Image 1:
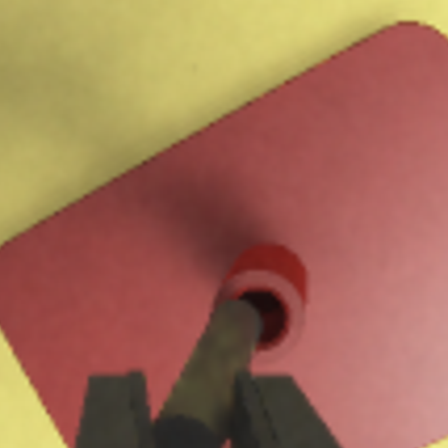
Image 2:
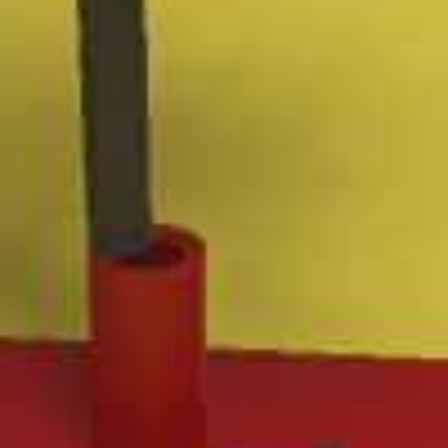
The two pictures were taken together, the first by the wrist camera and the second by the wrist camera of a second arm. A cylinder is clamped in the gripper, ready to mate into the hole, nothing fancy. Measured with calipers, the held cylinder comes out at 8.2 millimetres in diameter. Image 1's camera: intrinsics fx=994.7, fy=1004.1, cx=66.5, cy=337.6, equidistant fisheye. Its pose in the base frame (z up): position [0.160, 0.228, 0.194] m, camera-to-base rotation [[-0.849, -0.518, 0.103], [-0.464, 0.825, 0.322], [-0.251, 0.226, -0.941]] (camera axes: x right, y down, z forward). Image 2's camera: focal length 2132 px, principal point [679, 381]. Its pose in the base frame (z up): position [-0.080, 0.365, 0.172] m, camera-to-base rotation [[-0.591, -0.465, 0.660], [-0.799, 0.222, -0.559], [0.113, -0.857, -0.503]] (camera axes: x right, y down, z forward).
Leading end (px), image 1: [235, 324]
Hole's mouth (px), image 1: [257, 318]
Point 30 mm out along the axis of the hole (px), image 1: [241, 366]
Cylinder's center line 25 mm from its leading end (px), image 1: [218, 366]
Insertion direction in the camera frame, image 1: [0.25, -0.23, 0.94]
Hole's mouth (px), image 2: [147, 248]
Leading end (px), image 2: [119, 243]
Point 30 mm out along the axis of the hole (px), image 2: [144, 33]
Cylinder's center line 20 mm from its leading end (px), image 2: [114, 102]
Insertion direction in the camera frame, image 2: [-0.11, 0.86, 0.50]
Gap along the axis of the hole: 0.2 mm
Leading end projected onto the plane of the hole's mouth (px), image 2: [119, 245]
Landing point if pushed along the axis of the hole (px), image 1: [235, 324]
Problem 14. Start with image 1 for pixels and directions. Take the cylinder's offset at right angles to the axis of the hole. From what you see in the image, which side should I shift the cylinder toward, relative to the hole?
The right
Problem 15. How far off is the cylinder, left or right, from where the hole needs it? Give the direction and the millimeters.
3.4 mm left
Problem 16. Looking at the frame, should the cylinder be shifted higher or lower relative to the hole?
Higher
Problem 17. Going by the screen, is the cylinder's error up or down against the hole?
The error is down on the screen.
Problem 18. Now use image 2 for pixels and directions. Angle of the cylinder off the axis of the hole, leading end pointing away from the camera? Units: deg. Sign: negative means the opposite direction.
0
